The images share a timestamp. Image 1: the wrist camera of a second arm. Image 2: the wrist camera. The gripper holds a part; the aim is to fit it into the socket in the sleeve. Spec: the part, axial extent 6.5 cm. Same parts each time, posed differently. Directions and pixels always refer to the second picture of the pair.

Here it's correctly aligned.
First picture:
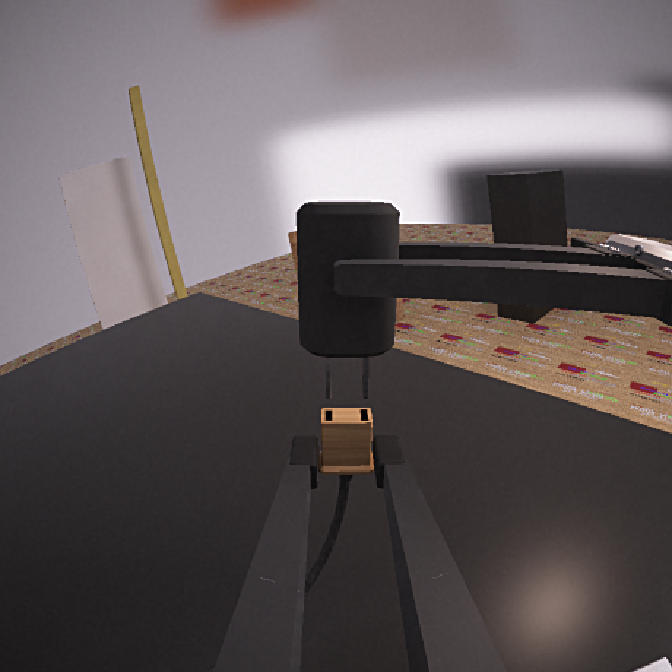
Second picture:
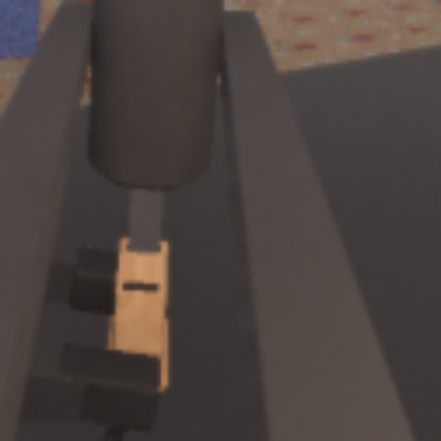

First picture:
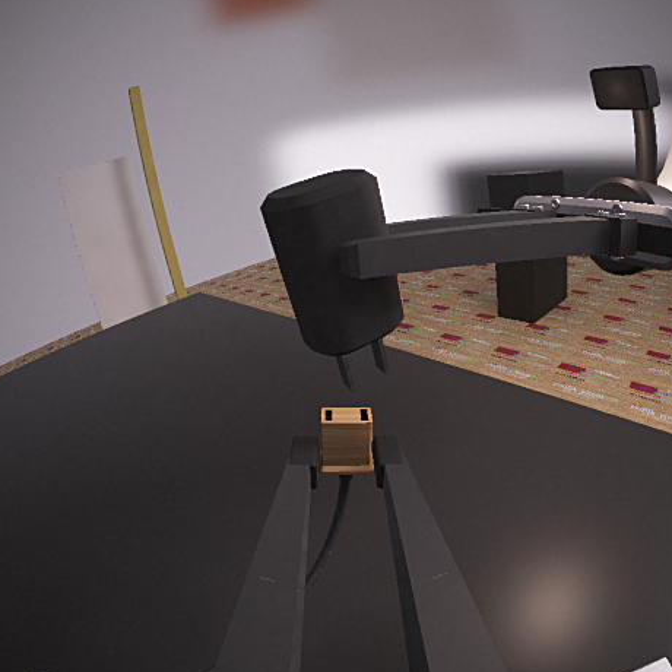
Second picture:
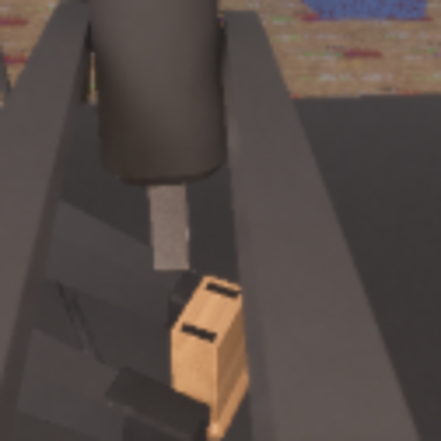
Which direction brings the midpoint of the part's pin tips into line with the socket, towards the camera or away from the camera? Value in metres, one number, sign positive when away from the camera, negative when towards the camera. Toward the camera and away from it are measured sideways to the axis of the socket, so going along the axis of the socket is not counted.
0.0035
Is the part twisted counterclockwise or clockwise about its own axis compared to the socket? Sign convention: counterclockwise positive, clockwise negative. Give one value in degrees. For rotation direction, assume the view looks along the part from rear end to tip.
25
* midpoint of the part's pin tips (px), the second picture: [172, 254]
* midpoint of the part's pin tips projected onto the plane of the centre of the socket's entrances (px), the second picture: [174, 323]

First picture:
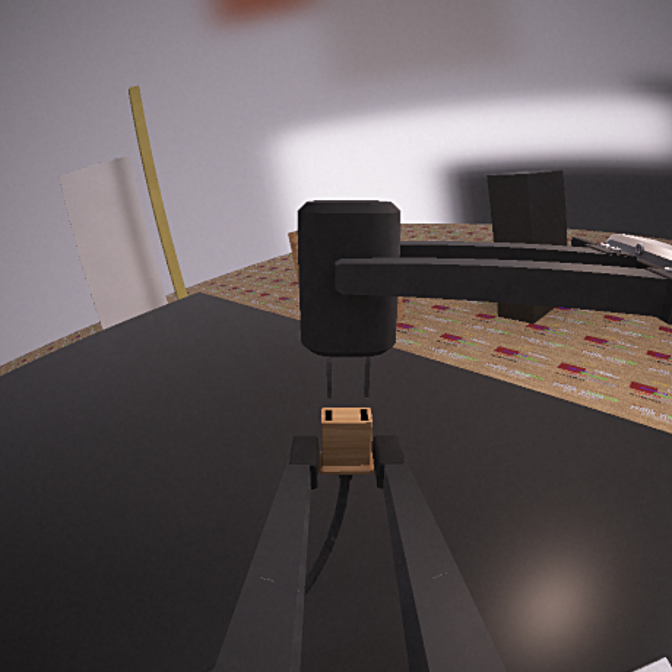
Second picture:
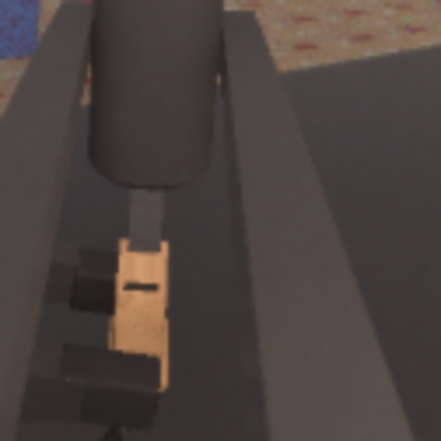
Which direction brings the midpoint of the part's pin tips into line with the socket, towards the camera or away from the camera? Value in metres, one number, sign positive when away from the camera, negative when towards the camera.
0.0004
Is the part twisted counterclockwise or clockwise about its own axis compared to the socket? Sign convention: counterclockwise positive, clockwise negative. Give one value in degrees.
0
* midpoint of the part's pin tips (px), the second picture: [144, 232]
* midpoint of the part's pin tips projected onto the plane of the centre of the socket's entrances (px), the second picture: [142, 267]
